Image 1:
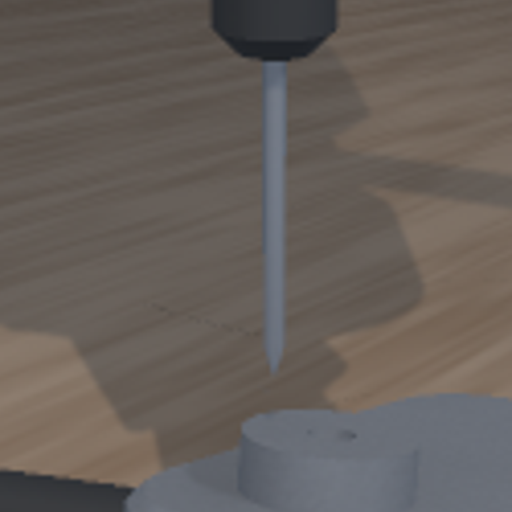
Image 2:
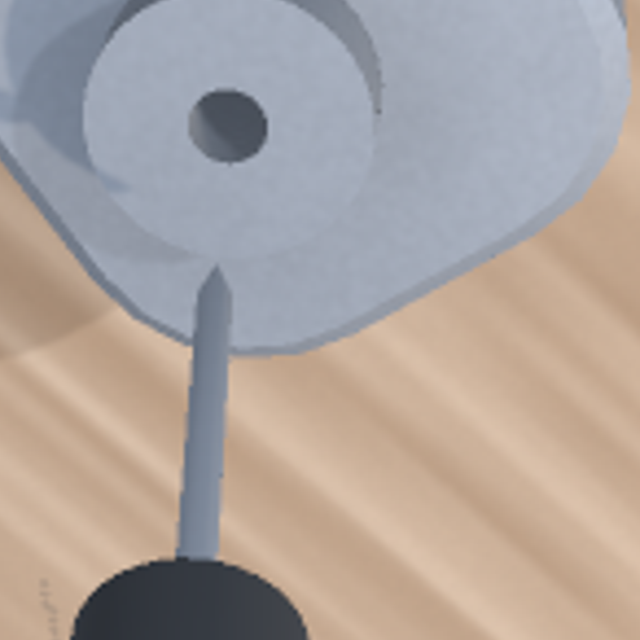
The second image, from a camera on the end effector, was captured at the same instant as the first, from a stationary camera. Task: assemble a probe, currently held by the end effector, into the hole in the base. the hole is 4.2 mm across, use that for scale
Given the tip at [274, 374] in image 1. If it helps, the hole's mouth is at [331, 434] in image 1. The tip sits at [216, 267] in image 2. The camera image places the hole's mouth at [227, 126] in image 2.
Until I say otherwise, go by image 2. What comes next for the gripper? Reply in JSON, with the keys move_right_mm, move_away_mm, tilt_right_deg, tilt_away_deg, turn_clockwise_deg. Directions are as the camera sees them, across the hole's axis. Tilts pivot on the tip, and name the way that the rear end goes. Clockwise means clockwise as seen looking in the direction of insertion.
{"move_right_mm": -1.6, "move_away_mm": -5.4, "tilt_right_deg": -7, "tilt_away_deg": -5, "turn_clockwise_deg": 0}

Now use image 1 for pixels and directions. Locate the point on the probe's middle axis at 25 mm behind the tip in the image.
[274, 79]

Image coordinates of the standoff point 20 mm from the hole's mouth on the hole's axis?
[351, 202]

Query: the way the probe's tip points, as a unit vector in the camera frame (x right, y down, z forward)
[-0.01, 0.89, 0.46]

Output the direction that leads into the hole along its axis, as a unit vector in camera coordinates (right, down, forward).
[-0.08, 0.93, 0.35]

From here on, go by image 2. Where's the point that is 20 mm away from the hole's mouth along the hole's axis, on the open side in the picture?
[173, 301]

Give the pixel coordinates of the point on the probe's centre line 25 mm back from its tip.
[194, 583]

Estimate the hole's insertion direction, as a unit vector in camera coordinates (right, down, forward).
[0.15, -0.45, 0.88]

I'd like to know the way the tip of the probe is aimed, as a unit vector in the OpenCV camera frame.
[0.06, -0.55, 0.84]

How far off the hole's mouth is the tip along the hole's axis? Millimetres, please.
5.4 mm

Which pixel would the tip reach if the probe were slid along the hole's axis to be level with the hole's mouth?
[229, 223]

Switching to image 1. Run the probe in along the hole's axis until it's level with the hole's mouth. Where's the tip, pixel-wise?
[269, 435]

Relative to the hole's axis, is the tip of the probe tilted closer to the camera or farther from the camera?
farther

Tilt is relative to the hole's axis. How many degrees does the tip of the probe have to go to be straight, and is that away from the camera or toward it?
7°, toward the camera
